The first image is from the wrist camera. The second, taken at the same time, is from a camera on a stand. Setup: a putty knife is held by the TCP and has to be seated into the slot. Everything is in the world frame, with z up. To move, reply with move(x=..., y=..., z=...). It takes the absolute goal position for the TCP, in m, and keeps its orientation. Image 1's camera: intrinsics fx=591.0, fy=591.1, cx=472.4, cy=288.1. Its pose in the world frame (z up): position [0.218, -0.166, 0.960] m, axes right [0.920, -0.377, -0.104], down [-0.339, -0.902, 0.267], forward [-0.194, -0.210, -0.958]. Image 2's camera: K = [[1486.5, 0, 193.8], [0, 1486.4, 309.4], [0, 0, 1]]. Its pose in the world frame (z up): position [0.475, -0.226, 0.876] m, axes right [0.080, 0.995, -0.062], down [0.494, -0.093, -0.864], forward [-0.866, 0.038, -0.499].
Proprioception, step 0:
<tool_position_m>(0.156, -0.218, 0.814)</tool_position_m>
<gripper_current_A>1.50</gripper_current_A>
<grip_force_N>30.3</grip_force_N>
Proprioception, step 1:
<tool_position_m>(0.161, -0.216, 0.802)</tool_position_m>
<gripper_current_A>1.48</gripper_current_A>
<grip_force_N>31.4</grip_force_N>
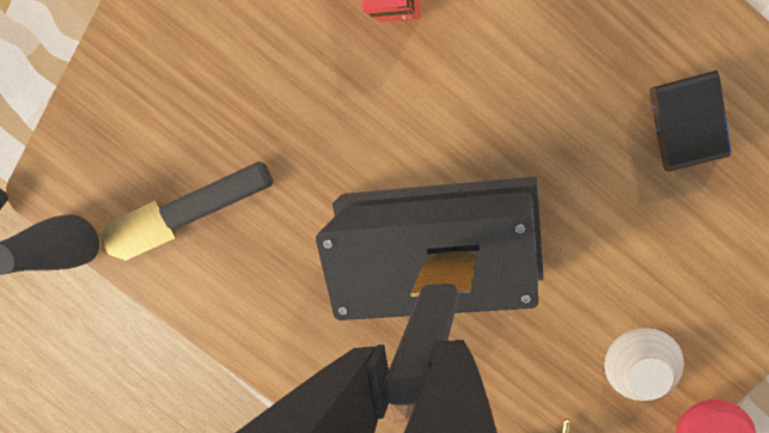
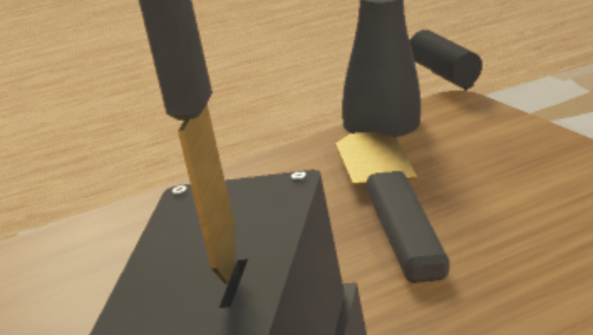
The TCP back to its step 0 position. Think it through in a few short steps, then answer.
Now at (0.161, -0.216, 0.802)
Move by (-0.005, -0.002, 0.012)
x: 0.161 - 0.005 = 0.156
y: -0.216 - 0.002 = -0.218
z: 0.802 + 0.012 = 0.814
Answer: move(x=0.156, y=-0.218, z=0.814)
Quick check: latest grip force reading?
31.4 N
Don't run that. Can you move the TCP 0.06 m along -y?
move(x=0.161, y=-0.276, z=0.802)
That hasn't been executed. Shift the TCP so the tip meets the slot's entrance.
move(x=0.161, y=-0.215, z=0.800)
